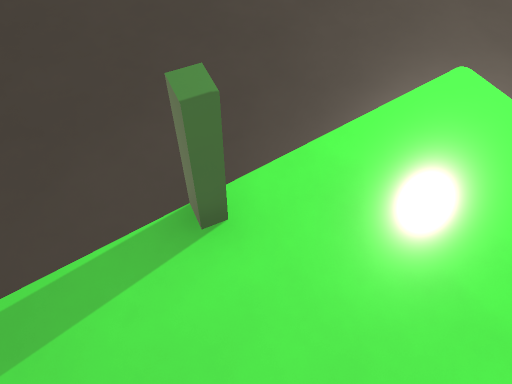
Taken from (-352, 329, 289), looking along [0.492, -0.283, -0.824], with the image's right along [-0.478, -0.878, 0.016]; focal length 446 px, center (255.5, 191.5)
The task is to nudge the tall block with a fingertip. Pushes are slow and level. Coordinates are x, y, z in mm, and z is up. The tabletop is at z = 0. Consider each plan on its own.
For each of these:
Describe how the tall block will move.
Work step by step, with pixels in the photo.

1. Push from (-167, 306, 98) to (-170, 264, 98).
Center of mass: (201, 158)
Path: (132, 129) to (200, 108)
The push is 98 mm up, and the edge of the base is 12 mm past the center of mass.
Tipping takes table friction over about 0.1, and most tables have more.
Answer: It starts to tip over.

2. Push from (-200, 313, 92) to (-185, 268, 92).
Center of mass: (201, 158)
Path: (141, 182) to (207, 134)
The push is 92 mm up, and the edge of the base is 16 mm past the center of mass.
Tipping takes table friction over about 0.2, and most tables have more.
Answer: It starts to tip over.
